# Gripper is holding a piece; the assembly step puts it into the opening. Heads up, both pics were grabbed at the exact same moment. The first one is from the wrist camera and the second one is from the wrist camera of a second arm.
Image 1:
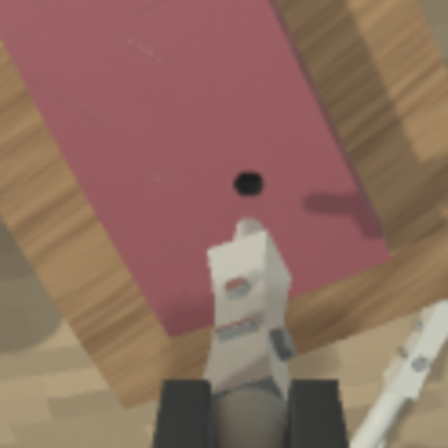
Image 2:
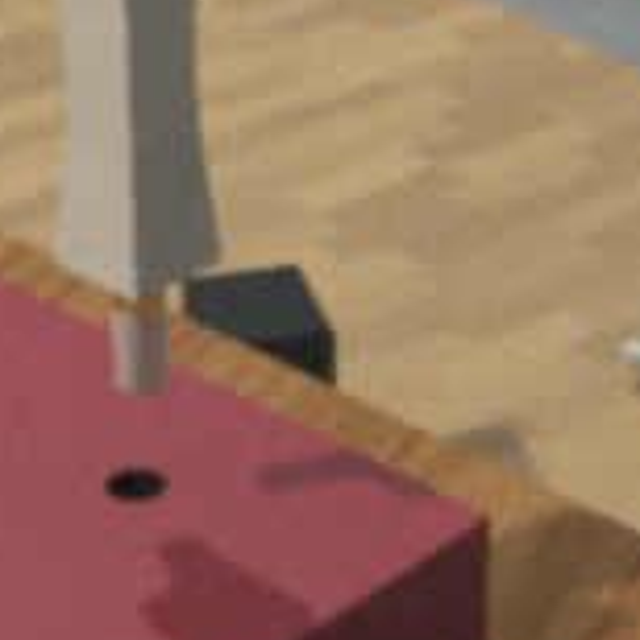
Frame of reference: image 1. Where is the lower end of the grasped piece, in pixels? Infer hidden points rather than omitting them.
(249, 228)
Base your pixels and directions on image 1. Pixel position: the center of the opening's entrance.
(248, 184)
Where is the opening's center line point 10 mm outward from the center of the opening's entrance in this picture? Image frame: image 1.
(248, 214)
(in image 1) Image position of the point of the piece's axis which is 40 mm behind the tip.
(250, 395)
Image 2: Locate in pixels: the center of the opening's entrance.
(136, 484)
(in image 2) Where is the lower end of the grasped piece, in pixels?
(142, 382)
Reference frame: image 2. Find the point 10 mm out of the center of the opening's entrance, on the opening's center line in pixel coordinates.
(132, 373)
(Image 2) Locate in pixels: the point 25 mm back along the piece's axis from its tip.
(132, 83)
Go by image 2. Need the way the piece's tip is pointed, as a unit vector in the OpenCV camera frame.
[-0.01, 0.92, 0.39]
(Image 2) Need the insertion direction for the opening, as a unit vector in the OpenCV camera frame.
[-0.01, 0.92, 0.39]
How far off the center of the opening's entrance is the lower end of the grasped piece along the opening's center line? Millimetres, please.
10.5 mm
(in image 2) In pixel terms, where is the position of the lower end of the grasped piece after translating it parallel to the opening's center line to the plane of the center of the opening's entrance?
(146, 499)
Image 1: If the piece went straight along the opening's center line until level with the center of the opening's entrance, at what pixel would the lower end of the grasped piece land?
(249, 196)
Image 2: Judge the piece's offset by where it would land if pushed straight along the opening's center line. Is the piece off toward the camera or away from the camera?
toward the camera
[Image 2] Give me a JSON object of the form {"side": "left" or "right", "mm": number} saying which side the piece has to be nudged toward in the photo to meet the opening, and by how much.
{"side": "left", "mm": 0.8}
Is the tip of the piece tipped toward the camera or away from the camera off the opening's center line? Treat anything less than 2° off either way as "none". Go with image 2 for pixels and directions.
none
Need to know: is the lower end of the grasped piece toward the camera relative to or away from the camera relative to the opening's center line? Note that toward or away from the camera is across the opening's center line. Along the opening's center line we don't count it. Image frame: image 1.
away
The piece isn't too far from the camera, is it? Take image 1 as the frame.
Yes, it is.
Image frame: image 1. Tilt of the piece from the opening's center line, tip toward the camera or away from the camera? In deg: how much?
0°
